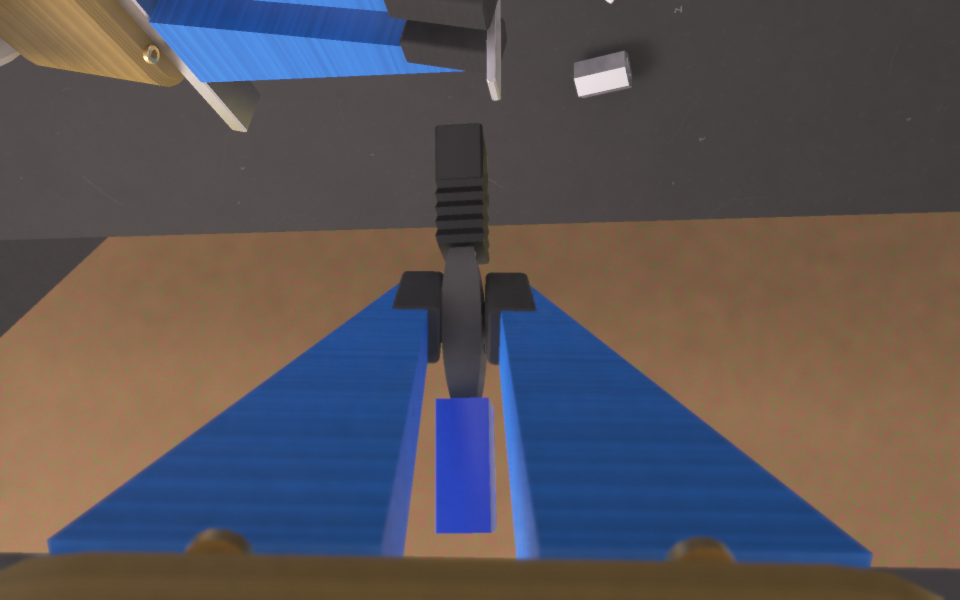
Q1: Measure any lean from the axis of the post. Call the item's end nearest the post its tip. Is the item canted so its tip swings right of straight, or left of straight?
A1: Left
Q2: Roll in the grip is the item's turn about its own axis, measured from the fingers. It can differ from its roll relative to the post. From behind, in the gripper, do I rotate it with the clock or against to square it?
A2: with
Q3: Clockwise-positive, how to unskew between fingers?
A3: +6°
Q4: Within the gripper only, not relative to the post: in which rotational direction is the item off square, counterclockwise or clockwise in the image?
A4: Counterclockwise
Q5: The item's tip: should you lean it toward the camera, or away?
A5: away
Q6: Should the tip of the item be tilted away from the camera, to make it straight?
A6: Yes
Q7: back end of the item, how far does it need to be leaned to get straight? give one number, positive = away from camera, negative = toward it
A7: -2°
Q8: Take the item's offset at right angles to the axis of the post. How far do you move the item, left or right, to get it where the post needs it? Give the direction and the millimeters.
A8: 6.5 mm right
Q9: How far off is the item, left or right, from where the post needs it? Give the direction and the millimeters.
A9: 6.5 mm left
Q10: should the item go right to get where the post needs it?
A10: yes
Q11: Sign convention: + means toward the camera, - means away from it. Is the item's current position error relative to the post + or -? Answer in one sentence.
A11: The error is +.
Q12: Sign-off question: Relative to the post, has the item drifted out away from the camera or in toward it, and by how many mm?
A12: In toward the camera, 1.3 mm
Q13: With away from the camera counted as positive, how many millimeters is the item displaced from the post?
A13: -1.3 mm
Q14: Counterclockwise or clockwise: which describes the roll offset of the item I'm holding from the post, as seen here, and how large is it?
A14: Clockwise, 5°.
